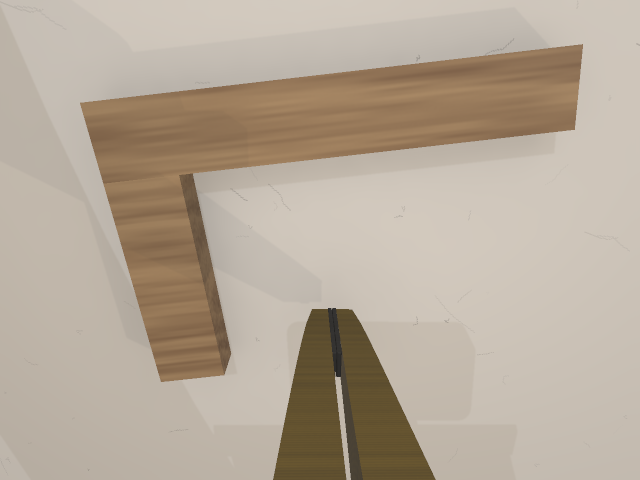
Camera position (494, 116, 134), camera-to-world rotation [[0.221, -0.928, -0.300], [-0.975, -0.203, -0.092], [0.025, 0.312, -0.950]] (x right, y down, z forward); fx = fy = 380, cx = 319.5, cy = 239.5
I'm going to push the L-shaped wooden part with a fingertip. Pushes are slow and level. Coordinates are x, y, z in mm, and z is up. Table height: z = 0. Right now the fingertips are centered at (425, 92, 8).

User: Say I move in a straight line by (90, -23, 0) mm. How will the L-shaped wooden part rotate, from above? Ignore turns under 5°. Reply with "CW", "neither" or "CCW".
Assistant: CCW
